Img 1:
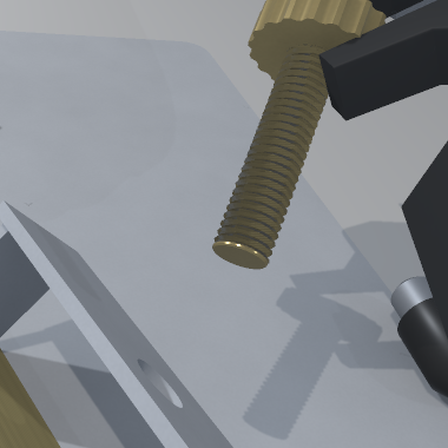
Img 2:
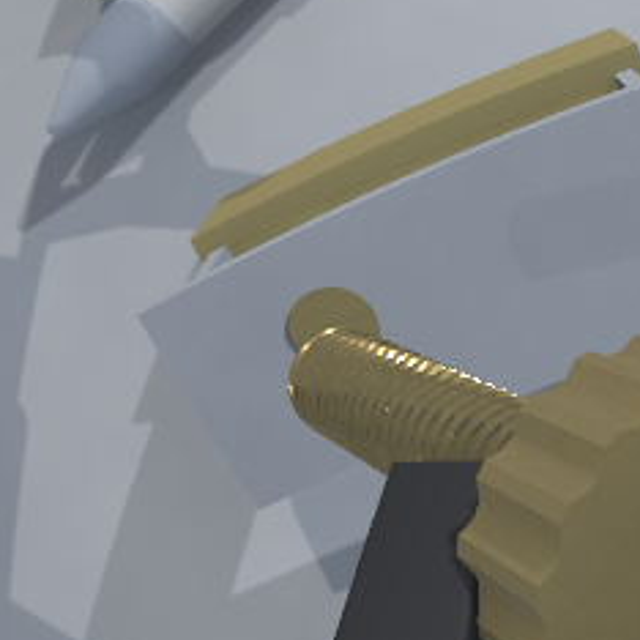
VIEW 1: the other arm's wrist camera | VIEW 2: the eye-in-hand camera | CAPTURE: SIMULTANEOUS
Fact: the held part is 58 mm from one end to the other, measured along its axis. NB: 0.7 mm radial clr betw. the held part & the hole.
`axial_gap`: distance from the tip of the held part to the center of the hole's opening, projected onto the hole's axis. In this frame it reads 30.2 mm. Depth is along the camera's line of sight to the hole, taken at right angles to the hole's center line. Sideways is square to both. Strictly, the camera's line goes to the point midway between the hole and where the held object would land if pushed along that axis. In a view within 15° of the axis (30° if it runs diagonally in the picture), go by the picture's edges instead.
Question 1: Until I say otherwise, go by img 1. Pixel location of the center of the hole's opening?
[160, 383]

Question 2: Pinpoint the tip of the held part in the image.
[238, 257]

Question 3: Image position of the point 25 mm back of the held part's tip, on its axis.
[277, 153]

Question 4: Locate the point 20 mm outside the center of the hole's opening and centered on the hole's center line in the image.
[229, 318]

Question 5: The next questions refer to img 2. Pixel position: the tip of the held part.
[335, 378]

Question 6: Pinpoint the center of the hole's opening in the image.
[332, 332]

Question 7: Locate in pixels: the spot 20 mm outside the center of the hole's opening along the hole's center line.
[316, 395]

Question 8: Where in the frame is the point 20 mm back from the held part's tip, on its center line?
[424, 424]

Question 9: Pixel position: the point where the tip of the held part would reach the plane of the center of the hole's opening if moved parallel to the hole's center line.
[356, 284]

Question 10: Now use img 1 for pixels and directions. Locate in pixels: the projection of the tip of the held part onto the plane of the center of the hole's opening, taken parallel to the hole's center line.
[133, 356]

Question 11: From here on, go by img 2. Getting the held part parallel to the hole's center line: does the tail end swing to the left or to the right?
Left

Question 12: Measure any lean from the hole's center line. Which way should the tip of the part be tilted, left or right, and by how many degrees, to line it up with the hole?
Right, 27 degrees

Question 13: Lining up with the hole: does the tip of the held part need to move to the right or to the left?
Left

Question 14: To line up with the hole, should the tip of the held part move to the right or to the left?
Left

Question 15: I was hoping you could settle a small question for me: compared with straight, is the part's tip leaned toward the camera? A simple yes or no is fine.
No

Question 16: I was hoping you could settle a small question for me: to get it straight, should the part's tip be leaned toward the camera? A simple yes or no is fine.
Yes

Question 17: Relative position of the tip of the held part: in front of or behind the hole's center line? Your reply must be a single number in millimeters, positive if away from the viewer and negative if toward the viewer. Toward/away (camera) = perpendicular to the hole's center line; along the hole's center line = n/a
-8

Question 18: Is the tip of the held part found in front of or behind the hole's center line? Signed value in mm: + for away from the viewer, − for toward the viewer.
-8

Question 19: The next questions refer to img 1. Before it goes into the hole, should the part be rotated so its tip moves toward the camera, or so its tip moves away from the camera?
It should be rotated so its tip moves away from the camera.

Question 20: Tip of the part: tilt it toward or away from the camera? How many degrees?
Away, 20°

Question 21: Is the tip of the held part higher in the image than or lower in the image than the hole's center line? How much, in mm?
8 mm higher

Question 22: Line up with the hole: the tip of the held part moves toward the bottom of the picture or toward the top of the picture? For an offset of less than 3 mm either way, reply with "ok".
Down
